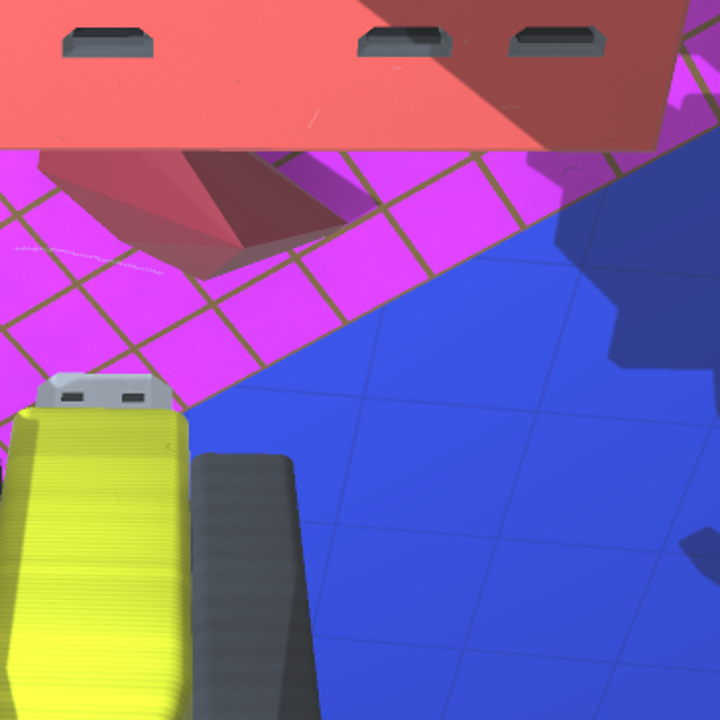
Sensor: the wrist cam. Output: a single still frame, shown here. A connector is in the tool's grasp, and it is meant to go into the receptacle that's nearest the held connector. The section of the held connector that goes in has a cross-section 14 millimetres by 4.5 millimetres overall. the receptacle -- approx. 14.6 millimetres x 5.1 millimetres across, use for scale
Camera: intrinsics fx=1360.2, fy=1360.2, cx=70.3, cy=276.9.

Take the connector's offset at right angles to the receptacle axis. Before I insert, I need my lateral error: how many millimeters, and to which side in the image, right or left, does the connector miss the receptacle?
3.6 mm, right
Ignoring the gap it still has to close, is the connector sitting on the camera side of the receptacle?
No
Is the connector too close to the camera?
No.
